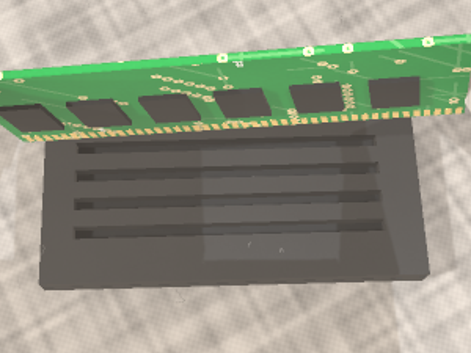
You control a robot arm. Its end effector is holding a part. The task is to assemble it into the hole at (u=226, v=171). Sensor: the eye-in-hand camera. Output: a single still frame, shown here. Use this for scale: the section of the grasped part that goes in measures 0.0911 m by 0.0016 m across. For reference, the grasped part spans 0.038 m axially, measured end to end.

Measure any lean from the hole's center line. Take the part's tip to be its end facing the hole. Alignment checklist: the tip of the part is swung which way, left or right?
right
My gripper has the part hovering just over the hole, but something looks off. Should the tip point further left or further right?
Further left.
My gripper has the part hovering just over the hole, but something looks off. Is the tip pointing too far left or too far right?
Too far right.
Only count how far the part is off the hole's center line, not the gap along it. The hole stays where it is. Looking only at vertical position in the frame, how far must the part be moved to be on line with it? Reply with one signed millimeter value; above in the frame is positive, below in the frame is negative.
+17.1 mm
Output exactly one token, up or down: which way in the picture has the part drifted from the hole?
down
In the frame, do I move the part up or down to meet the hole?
up
